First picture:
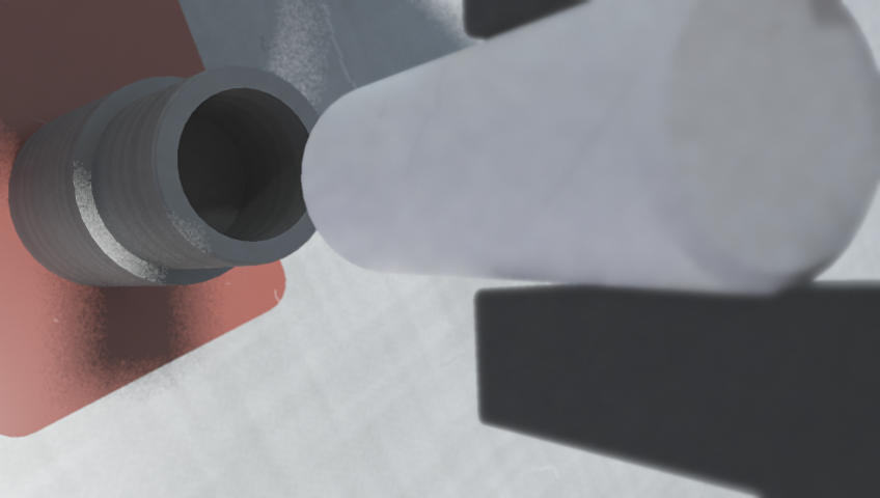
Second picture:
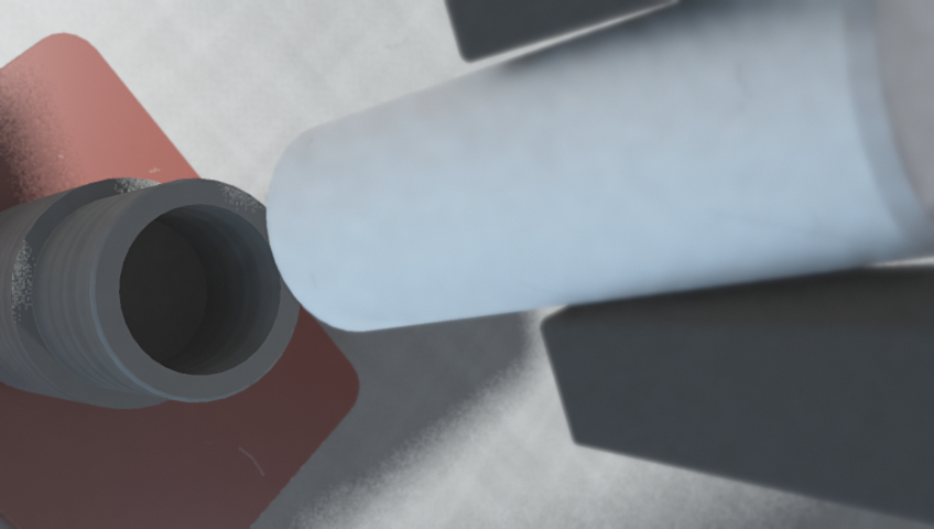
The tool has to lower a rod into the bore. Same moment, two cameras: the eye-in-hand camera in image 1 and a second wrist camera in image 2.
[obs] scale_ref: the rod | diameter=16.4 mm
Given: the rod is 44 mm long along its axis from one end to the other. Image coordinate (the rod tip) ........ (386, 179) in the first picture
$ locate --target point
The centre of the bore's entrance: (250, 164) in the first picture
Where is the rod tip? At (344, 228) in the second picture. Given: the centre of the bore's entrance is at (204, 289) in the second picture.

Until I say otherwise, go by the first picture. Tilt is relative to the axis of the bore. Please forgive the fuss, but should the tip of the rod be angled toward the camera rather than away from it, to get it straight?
Yes
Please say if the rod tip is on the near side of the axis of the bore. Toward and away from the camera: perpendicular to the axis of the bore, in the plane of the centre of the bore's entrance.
yes
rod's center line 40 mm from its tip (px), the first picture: (716, 129)
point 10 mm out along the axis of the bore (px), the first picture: (296, 154)
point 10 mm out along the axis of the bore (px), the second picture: (250, 287)
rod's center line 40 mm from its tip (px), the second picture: (845, 110)
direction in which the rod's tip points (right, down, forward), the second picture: [-0.74, 0.13, 0.66]
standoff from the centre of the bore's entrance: 2.71 cm
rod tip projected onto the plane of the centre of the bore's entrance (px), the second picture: (199, 246)
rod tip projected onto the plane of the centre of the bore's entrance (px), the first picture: (243, 202)
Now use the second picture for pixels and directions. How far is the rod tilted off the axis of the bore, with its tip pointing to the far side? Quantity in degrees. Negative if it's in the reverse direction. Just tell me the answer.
-9.7
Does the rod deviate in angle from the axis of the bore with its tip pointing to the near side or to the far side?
near side
